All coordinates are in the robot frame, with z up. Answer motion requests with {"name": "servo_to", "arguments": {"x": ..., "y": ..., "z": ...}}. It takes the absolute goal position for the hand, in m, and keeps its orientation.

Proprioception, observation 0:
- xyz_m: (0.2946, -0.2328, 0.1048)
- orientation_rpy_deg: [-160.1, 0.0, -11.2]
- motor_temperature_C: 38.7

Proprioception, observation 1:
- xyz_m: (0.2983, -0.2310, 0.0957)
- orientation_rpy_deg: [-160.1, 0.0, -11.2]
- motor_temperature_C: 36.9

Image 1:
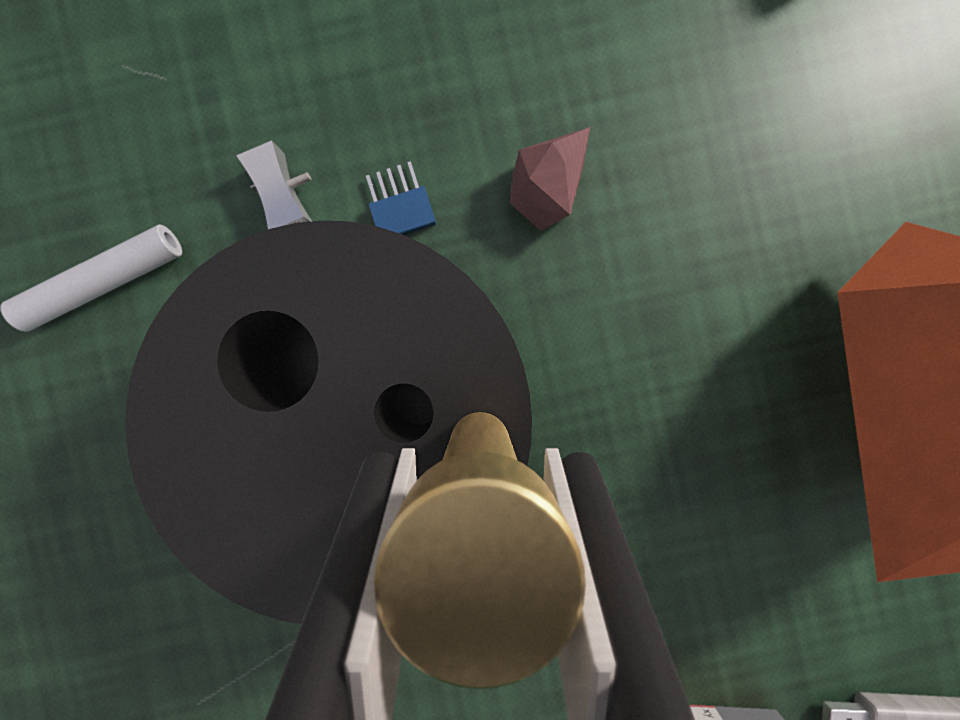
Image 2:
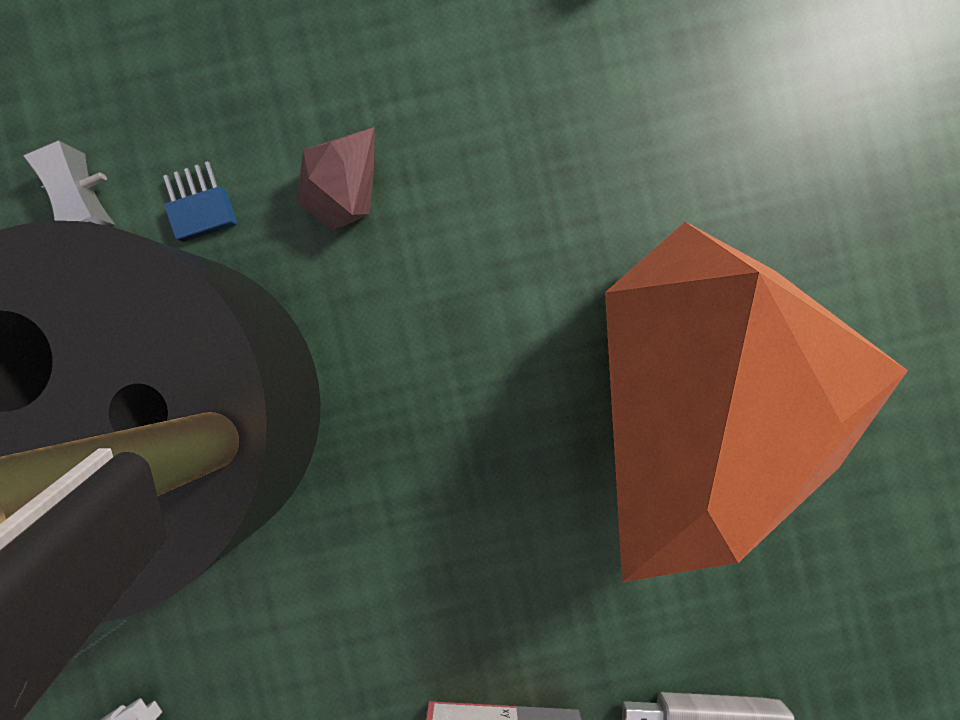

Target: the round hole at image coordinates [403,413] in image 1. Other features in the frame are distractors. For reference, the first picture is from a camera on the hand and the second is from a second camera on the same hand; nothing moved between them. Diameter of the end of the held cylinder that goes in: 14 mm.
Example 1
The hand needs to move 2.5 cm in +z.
{"name": "servo_to", "arguments": {"x": 0.2983, "y": -0.2310, "z": 0.1207}}
